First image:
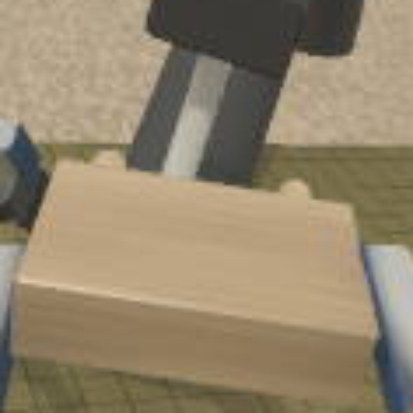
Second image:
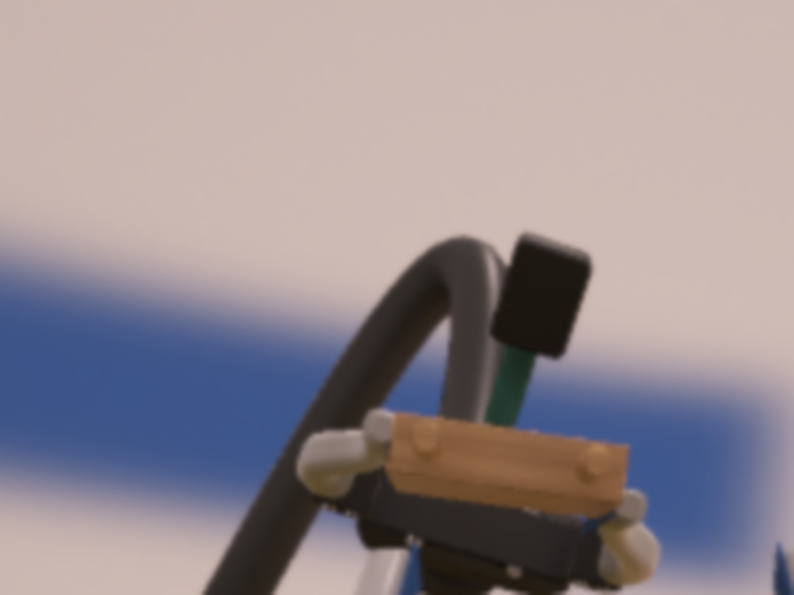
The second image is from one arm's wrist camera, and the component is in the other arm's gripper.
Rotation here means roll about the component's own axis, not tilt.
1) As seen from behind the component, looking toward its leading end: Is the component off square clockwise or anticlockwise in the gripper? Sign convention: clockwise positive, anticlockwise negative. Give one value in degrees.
9
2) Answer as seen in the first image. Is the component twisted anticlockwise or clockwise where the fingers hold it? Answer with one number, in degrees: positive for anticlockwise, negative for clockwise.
-9
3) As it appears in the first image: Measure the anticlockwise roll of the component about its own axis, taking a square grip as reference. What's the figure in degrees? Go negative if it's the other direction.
-9
